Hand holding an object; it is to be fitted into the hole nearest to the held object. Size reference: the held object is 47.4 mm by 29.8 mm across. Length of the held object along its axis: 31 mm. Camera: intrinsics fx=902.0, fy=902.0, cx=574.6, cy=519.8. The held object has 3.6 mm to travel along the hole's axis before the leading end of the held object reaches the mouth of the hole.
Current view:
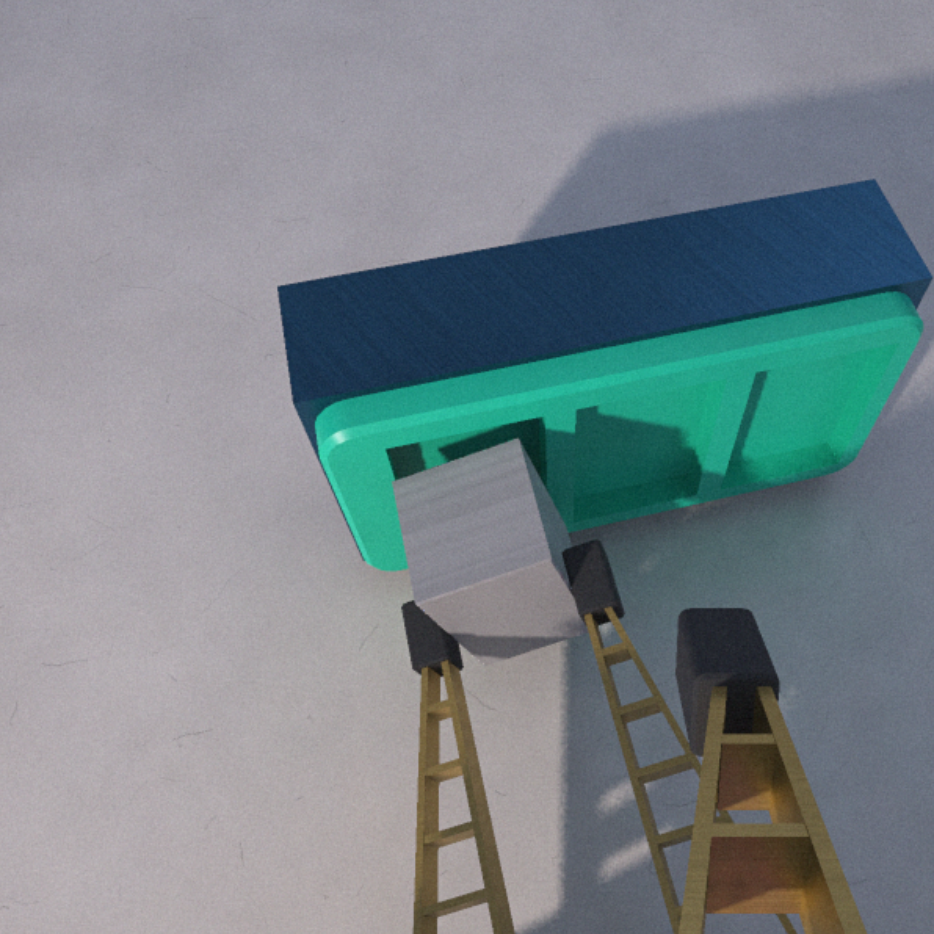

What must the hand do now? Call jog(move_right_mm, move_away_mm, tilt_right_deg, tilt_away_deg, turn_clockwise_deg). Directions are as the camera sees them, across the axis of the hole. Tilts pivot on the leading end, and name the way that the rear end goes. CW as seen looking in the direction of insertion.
jog(-1.8, -0.4, 0, 0, 13)

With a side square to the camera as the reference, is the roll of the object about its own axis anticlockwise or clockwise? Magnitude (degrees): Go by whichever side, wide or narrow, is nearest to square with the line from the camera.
11 degrees anticlockwise

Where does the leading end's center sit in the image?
[486, 504]

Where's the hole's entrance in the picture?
[476, 493]

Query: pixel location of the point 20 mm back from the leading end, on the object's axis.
[504, 577]

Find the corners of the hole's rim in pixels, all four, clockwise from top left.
[385, 449], [545, 416], [548, 528], [419, 556]

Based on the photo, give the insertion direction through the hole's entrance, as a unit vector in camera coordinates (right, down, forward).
[-0.25, -0.85, 0.46]

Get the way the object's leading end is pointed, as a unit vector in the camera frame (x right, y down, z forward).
[-0.25, -0.85, 0.46]

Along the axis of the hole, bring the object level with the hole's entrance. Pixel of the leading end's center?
[483, 492]

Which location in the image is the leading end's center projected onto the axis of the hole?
[479, 505]

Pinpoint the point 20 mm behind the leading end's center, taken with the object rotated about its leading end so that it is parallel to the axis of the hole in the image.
[504, 577]
